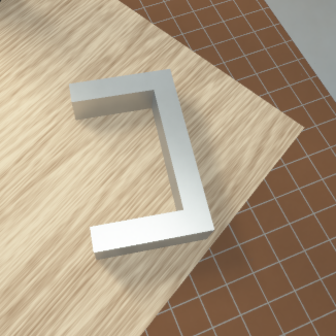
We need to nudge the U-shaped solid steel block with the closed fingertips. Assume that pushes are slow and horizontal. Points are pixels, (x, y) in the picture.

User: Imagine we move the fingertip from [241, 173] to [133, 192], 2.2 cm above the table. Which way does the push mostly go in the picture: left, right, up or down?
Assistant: left

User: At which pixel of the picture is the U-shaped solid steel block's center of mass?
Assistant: [151, 156]

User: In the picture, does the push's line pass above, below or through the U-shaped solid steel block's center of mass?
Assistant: Below it

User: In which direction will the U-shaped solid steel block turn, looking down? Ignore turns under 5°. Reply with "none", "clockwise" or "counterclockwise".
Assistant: clockwise
